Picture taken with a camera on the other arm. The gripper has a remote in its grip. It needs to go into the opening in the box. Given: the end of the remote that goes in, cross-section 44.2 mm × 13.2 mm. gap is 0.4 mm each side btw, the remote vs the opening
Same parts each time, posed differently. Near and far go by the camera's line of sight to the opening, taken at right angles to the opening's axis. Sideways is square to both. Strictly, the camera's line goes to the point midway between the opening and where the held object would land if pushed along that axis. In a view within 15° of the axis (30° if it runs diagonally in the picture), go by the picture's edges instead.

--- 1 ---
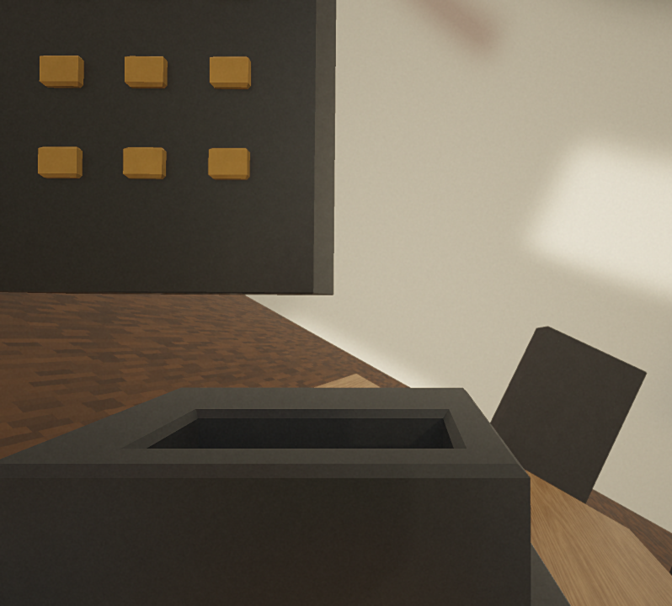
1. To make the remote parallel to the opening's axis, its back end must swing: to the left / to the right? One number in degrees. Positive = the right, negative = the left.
0
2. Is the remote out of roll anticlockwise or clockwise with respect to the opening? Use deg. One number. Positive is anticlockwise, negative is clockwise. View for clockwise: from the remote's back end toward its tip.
0
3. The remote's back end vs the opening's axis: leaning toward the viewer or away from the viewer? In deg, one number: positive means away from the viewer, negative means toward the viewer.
0
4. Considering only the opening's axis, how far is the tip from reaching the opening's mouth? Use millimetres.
21.4 mm

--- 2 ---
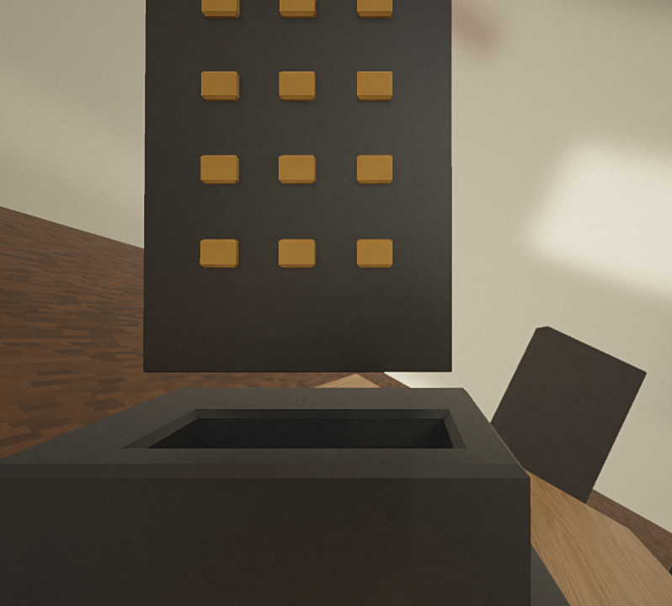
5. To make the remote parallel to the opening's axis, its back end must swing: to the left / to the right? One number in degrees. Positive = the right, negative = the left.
0
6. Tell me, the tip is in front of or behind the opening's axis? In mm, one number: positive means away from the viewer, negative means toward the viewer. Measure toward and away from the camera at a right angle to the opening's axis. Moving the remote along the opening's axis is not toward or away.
0.0
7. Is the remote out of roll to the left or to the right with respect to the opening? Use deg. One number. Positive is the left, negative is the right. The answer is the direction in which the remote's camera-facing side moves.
0
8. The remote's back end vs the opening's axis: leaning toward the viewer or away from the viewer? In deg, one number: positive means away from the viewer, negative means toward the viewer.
0
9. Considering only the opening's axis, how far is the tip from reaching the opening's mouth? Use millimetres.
10.1 mm

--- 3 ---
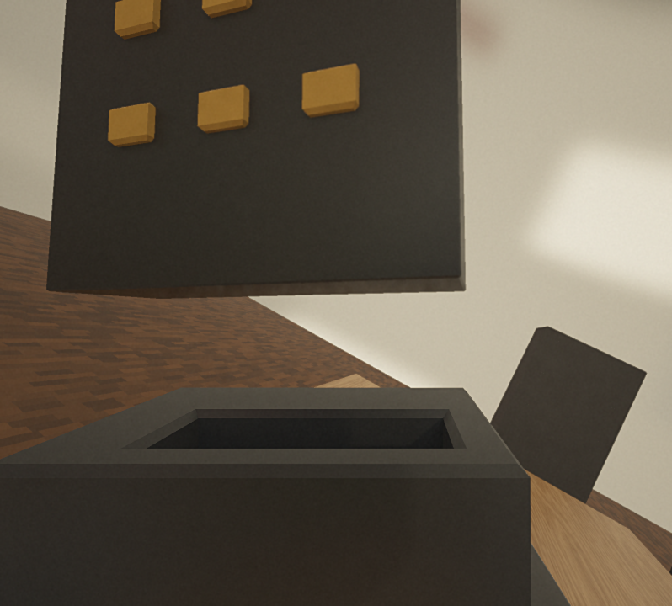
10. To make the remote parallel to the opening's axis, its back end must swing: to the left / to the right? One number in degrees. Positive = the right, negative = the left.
-1
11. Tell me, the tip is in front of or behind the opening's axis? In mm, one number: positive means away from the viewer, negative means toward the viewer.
-15.6
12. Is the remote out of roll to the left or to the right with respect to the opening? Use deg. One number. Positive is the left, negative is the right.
13
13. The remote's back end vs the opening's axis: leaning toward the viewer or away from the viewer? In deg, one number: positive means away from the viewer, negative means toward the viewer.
3
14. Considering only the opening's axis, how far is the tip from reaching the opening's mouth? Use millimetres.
21.4 mm

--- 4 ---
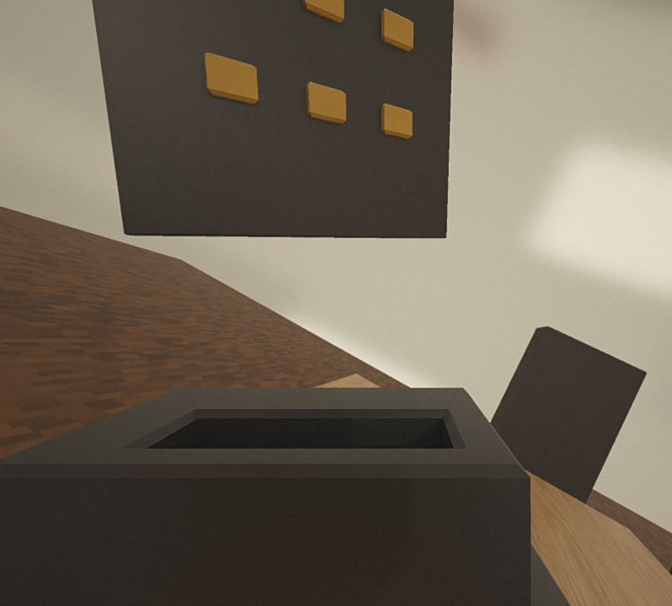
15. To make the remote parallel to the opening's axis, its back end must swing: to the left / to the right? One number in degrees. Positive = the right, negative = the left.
2
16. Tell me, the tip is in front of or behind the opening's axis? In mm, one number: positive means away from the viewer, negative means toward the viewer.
-2.9
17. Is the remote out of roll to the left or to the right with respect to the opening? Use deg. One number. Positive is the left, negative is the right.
-35
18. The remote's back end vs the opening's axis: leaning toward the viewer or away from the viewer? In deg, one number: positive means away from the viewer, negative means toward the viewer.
-10
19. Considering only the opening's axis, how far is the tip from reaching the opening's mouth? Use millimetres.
30.1 mm

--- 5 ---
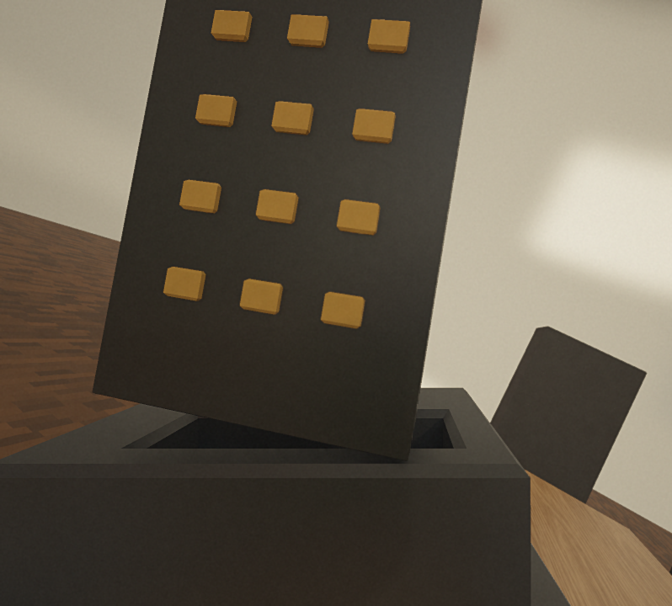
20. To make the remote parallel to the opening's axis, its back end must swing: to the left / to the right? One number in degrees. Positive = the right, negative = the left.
-9
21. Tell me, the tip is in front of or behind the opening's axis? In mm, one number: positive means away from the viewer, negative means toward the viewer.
-2.3
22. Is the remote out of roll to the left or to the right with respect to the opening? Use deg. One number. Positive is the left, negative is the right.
6
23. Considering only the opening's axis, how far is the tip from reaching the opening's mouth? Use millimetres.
3.8 mm

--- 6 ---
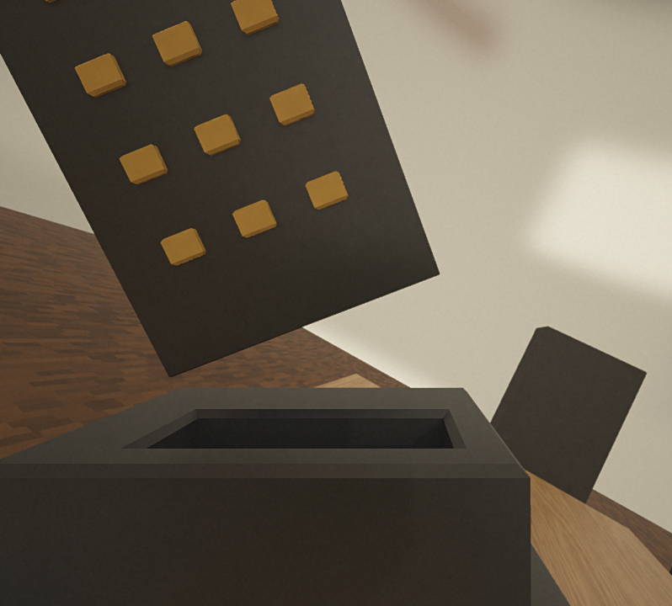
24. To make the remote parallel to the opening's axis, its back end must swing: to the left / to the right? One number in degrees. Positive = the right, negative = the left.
23
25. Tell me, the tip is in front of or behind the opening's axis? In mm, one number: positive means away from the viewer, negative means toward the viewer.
2.5
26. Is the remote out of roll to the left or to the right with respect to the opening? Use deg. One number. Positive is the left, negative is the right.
0
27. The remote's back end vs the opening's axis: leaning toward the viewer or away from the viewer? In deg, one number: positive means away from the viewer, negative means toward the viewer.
-4
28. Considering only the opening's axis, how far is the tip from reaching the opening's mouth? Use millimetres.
17.4 mm

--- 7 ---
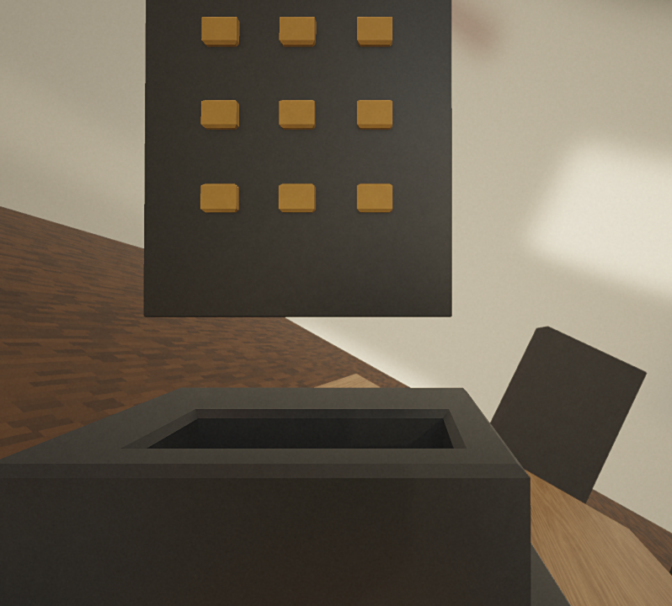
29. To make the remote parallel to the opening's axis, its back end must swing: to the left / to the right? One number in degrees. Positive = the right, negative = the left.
0
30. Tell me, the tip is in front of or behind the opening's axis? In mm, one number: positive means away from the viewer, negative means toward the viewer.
0.0
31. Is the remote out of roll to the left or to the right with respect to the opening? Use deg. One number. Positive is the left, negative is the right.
0
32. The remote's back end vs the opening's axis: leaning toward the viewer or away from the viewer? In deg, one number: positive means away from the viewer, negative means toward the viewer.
0
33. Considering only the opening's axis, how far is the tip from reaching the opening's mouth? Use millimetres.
18.0 mm

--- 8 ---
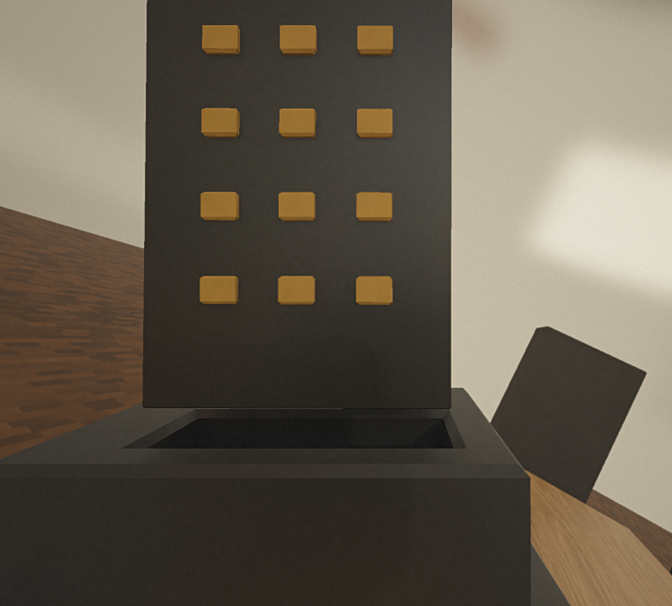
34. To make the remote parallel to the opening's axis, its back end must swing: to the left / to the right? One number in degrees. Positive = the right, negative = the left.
0
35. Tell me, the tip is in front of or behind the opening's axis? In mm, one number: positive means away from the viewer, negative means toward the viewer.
0.2
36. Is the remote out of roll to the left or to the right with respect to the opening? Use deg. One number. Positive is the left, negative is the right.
0
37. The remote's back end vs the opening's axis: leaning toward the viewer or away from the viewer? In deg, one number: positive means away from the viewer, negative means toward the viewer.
0
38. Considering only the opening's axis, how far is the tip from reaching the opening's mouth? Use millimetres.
4.8 mm
